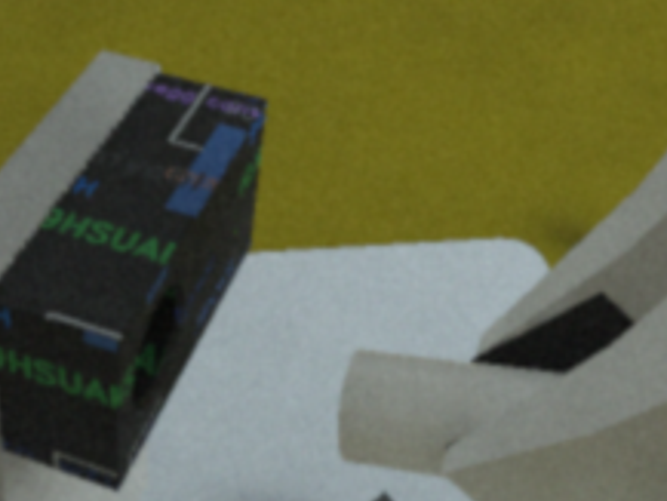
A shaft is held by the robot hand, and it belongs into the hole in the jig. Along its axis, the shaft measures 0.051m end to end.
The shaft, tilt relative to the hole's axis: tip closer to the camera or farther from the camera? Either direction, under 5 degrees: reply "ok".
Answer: Farther
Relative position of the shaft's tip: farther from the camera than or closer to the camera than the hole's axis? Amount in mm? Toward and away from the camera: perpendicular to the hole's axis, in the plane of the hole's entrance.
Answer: Hard to tell from this view: somewhere between 6.0 mm closer and 4.0 mm farther. I'd look again from closer, or from another side.
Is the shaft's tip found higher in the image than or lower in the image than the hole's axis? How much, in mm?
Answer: Higher, 0.6 mm
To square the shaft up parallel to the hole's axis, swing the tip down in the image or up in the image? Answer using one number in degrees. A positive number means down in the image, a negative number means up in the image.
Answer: -10
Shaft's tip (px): (353,405)
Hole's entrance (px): (159,346)
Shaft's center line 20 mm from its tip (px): (474,422)
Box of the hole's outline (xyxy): [134, 287, 181, 404]
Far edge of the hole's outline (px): (172,350)
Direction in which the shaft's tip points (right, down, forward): [-0.91, -0.10, 0.41]
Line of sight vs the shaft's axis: 77 degrees
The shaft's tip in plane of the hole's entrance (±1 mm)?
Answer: No
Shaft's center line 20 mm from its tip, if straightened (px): (470,443)
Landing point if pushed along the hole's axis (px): (158,342)
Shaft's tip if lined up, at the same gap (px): (352,408)
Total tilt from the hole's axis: 13 degrees
